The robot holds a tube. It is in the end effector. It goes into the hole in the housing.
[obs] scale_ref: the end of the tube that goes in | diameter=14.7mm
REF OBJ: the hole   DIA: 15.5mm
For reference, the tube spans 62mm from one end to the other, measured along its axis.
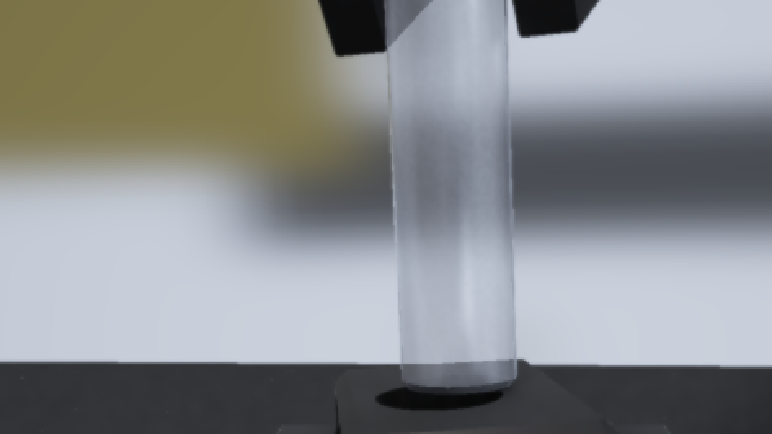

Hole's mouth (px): (439, 396)
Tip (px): (459, 384)
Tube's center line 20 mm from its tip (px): (453, 225)
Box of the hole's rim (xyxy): [375, 383, 503, 410]
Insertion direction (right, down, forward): [0.03, 0.99, 0.16]
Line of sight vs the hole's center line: 78°
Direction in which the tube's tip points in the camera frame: [0.03, 0.99, 0.14]
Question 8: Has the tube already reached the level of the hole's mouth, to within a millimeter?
Yes
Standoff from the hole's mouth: 0.0003 m
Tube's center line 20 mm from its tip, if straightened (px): (454, 225)
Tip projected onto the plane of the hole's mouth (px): (459, 386)
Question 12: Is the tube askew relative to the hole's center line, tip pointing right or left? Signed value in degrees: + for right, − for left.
0
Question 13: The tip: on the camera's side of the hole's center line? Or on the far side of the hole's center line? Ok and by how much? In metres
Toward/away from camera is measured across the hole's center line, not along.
0.0055 m to the far side
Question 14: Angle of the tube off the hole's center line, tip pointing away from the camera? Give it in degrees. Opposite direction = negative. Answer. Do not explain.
-1
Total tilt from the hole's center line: 1°
